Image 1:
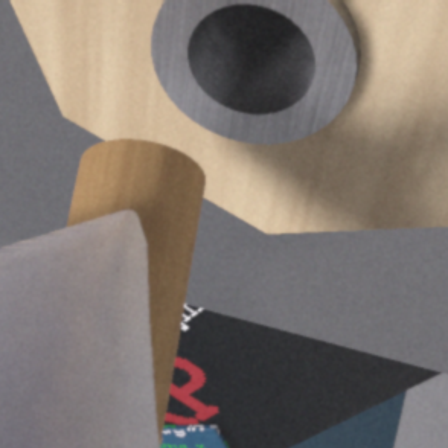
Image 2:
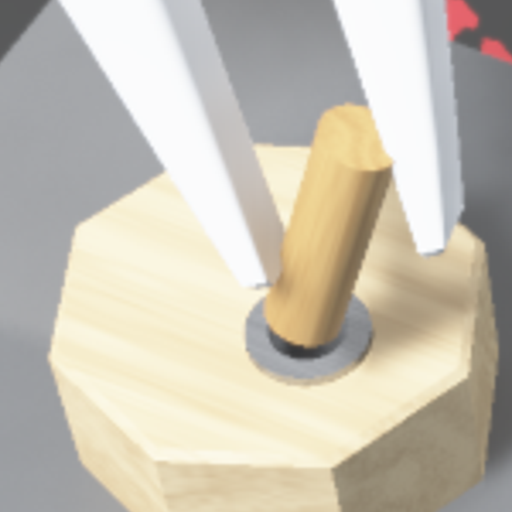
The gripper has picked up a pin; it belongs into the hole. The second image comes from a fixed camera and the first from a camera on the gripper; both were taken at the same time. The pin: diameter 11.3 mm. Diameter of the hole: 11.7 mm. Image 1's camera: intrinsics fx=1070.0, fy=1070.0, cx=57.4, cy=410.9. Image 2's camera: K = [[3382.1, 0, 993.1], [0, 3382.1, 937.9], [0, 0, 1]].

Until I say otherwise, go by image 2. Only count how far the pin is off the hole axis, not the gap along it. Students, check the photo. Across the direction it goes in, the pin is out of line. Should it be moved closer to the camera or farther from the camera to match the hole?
Farther
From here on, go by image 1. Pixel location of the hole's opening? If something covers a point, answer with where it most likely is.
x=250, y=61
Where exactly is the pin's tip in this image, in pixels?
x=142, y=173
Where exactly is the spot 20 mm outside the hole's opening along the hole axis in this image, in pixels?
x=187, y=216
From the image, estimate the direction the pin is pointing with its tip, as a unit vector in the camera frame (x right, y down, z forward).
[0.19, -0.94, 0.27]
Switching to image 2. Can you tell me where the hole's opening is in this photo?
x=307, y=329
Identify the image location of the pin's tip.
x=303, y=314
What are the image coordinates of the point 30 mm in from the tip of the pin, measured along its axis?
x=346, y=177
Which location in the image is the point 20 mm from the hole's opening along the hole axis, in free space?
x=288, y=237
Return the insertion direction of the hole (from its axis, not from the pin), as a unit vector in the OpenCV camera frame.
[-0.04, 0.50, 0.87]
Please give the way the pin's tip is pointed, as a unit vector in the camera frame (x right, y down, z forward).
[-0.36, 0.47, 0.80]
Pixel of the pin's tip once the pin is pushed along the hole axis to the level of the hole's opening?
x=314, y=368
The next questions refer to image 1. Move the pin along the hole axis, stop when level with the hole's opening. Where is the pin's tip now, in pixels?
x=181, y=87
